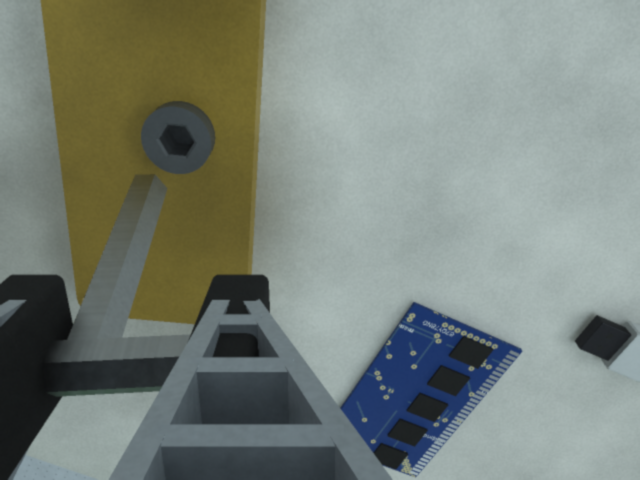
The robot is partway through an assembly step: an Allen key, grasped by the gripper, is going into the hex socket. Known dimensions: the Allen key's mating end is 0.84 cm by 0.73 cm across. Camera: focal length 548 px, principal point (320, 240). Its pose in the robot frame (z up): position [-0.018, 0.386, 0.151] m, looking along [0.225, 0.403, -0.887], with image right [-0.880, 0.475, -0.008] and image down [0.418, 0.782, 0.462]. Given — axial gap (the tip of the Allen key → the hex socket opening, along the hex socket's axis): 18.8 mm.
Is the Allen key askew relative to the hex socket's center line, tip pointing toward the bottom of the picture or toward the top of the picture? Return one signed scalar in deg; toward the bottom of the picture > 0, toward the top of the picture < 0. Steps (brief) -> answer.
Tip at (148, 187)
50 mm back along its center line: (86, 360)
If it were straight, that would be at (47, 321)
The difference has a component of 43.4 px toward the bottom of the picture
At about 5.74 px/mm, that's 43.4 / 5.74 = 7.6 mm
Its rear end leans asin(7.6 / 50) = 9° that way, so its tip points toward the top of the picture
So: -9

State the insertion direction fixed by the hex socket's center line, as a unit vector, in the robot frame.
[0.00, 0.00, -1.00]

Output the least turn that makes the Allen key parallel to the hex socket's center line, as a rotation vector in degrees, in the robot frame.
[10, 0, 0]

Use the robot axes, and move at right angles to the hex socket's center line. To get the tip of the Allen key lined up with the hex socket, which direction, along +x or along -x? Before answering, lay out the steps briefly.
Move right ≈ 2.1 mm, along [-0.88, 0.47, 0.00]
Move toward the bottom of the picture ≈ -4.7 mm, along [0.47, 0.88, 0.00]
x: 2.1 × -0.88 + -4.7 × 0.47 = -4.1 mm
So: -x

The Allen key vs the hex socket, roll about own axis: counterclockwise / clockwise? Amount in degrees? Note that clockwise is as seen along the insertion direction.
6° counterclockwise

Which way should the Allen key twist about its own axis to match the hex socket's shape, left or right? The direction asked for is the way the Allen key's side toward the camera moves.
right

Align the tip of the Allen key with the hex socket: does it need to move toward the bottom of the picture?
no

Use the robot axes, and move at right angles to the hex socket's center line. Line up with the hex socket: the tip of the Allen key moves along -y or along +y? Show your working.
Move right ≈ 2.1 mm, along [-0.88, 0.47, 0.00]
Move toward the bottom of the picture ≈ -4.7 mm, along [0.47, 0.88, 0.00]
y: 2.1 × 0.47 + -4.7 × 0.88 = -3.1 mm
So: -y

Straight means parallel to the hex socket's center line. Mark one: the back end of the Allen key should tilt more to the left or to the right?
left

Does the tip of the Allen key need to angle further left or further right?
Further right

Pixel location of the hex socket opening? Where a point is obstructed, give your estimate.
(176, 141)

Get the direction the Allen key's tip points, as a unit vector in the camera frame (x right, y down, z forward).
[-0.07, -0.59, 0.80]

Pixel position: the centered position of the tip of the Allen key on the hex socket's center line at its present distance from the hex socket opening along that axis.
(155, 167)

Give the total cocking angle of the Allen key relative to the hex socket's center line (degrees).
10

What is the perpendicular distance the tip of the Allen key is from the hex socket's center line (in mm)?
5.2
